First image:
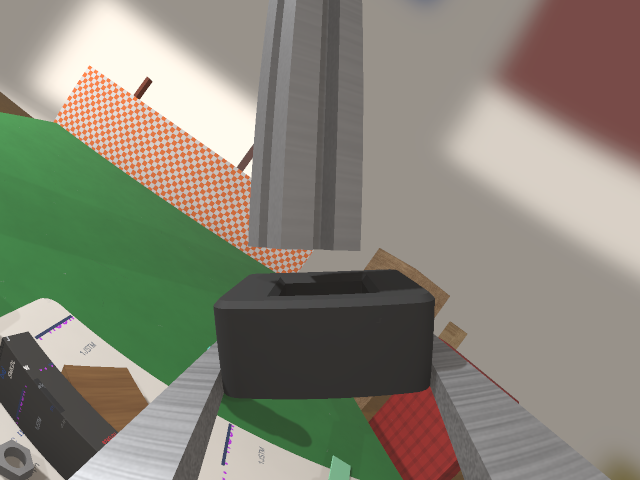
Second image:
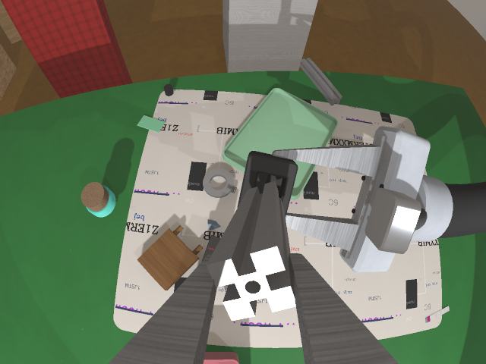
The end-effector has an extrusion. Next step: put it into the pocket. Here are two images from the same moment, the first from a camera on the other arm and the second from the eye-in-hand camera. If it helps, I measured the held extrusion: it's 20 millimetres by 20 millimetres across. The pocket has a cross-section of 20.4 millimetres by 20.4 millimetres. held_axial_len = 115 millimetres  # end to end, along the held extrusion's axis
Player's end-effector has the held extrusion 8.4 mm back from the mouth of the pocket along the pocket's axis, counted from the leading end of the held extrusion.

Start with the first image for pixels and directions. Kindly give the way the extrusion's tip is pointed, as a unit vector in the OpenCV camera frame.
[-0.04, 1.00, -0.01]
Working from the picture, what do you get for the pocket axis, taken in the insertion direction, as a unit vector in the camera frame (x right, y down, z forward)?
[0.03, 1.00, 0.06]
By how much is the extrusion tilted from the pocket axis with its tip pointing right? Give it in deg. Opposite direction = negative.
-4
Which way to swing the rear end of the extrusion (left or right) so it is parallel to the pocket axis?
Left
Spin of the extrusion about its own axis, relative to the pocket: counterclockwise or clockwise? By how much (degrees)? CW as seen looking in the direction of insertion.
Counterclockwise, 31 degrees
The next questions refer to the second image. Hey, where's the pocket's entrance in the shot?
(269, 189)
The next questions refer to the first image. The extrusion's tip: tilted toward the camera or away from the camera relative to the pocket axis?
Toward
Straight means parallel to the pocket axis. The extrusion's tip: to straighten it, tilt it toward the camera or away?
Away, by 4°.
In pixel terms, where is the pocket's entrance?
(323, 284)
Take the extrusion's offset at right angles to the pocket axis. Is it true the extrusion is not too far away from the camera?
No
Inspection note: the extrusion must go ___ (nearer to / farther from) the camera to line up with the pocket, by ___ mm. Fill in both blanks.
Nearer to, 2.1 mm
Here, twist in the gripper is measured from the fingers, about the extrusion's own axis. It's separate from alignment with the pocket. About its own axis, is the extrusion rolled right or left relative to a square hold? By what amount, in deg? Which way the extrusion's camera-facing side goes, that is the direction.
Right, 19 degrees
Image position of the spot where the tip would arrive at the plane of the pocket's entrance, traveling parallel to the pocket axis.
(302, 283)
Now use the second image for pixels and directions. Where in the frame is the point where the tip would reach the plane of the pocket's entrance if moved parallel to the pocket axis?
(265, 195)
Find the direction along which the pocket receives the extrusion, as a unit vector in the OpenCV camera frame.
[0.06, -0.23, 0.97]
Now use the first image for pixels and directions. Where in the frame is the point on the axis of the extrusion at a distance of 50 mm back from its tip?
(310, 59)
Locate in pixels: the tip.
(301, 248)
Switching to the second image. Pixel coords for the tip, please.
(265, 198)
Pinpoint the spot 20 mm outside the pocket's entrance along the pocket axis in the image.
(270, 197)
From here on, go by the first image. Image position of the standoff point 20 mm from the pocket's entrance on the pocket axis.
(320, 198)
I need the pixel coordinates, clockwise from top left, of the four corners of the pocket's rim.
(285, 277), (361, 275), (372, 291), (275, 294)
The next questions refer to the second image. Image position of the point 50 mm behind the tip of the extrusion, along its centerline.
(262, 219)
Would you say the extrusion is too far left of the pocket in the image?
Yes
